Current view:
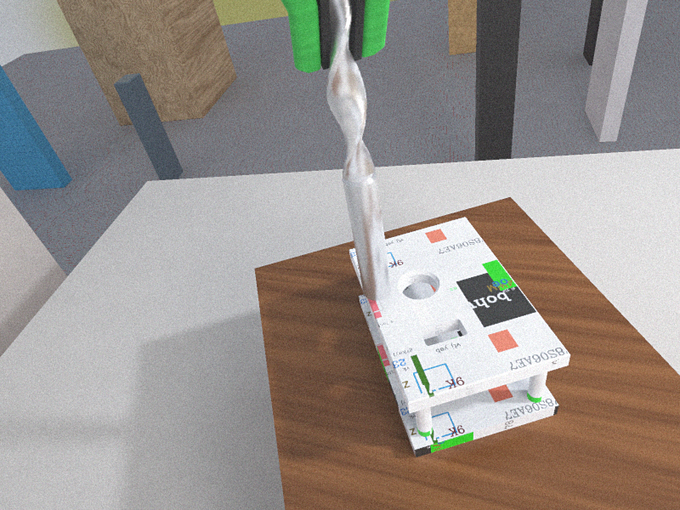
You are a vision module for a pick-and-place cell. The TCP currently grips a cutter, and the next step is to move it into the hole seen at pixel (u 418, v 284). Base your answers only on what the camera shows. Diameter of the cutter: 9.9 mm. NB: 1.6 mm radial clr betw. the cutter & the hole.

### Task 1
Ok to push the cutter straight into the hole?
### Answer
Not yet. Shift the cutter 14.8 mm to the right and 4.3 mm further from the camera. Then push it straight in.
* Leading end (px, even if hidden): (377, 291)
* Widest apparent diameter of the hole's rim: 36 px
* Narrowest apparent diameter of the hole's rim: 25 px
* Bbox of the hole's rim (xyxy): [400, 271, 436, 297]
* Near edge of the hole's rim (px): (420, 297)
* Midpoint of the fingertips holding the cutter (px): (340, 59)
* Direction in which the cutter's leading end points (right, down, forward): [0.16, 0.72, 0.67]
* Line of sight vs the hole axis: 45°

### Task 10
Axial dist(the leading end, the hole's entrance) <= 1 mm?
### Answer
No
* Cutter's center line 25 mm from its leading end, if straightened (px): (368, 237)
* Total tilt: 2°
